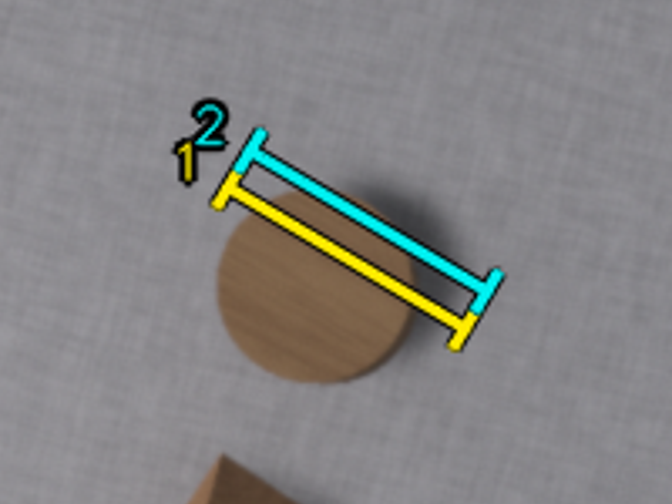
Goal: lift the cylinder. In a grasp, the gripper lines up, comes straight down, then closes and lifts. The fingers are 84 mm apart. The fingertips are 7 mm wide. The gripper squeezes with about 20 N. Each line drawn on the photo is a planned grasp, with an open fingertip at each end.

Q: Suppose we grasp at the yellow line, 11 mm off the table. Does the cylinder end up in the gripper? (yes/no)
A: yes
